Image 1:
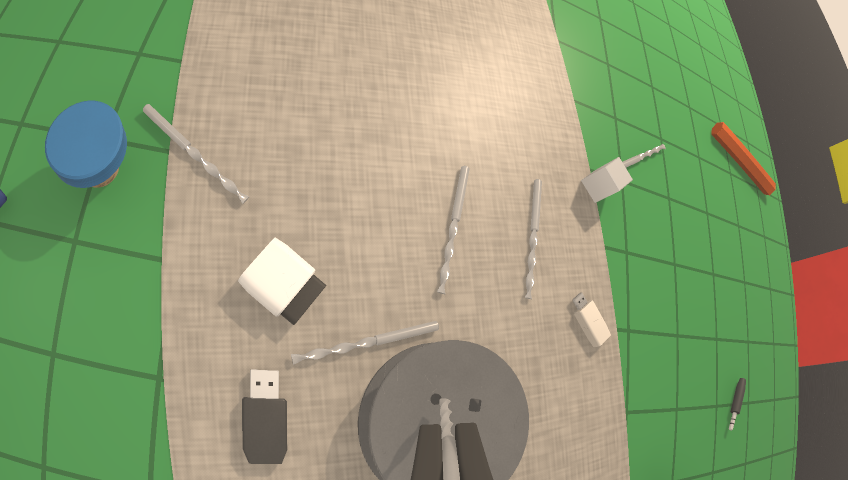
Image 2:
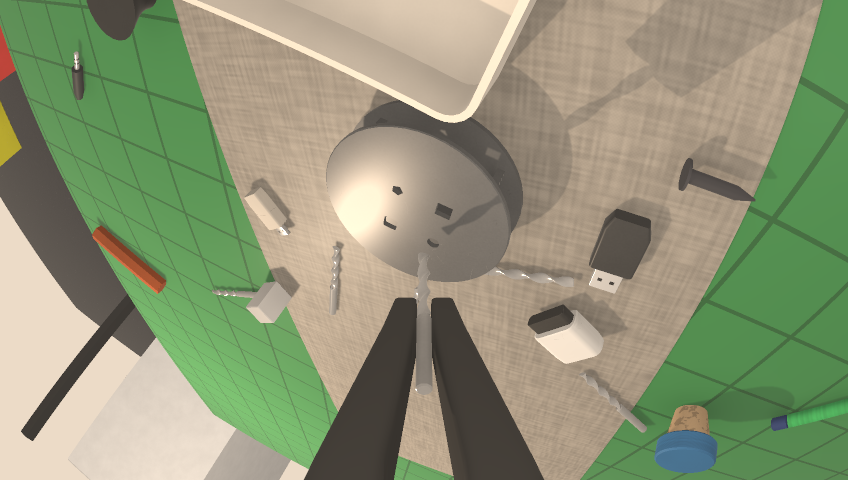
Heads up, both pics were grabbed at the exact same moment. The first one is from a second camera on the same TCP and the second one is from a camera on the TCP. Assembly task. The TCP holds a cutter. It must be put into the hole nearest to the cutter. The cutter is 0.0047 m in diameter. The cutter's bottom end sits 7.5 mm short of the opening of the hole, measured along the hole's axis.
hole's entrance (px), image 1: [436, 399]
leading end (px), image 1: [444, 400]
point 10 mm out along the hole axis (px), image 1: [445, 400]
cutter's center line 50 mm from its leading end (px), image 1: [449, 456]
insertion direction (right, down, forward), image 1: [-0.37, 0.25, 0.89]
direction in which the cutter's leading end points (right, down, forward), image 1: [0.01, -0.03, 1.00]
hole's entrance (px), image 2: [433, 243]
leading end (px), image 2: [423, 255]
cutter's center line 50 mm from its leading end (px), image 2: [423, 342]
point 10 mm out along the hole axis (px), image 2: [423, 260]
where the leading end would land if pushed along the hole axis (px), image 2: [431, 242]
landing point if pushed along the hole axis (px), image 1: [437, 399]

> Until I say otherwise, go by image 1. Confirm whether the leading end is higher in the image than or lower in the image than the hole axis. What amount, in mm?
lower, 0.1 mm

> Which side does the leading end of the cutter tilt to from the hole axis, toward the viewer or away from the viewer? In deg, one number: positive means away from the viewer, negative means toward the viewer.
20

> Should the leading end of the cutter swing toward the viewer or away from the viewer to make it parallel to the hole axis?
toward
